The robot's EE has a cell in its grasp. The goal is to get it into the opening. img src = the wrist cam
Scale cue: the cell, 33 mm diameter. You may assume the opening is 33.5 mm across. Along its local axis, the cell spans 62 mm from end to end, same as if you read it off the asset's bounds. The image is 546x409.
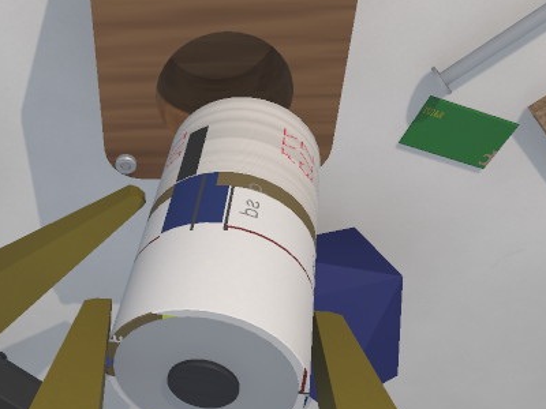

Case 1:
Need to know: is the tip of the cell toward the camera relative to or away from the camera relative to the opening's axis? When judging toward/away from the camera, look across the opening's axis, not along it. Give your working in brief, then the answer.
Tip at (243, 162), opening at (224, 96)
Gap along the axis ≈ 23.9 mm
Pushed straight in, it lands at (238, 105)
Its miss has a component of 11.1 px away from the camera
Scale that way ≈ 3.55 px/mm
Offset = 11.1 / 3.55 = 3.1 mm
Final answer: away

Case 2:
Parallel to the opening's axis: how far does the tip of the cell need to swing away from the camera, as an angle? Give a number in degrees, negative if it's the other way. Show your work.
If it were straight, the cell would be seen about 36° from end-on
It's seen about 35° from end-on
Its back end leans 36 - 35 = 1° toward the camera, so its tip points away from the camera
Final answer: -1

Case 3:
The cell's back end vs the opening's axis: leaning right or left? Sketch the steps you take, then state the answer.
Tip at (243, 162)
50 mm back along its center line: (213, 329)
If it were straight, that would be at (261, 334)
The difference has a component of 48.1 px left
At about 5.91 px/mm, that's 48.1 / 5.91 = 8.1 mm
Its back end leans asin(8.1 / 50) = 9° that way, so its tip points right
Final answer: left
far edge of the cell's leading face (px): (248, 219)
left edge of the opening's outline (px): (156, 104)
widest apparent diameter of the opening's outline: 138 px
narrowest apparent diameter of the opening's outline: 120 px
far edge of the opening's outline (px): (229, 152)
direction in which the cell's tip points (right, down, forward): [0.21, -0.67, 0.72]
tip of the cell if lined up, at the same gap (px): (228, 152)
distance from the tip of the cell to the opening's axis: 4.5 mm
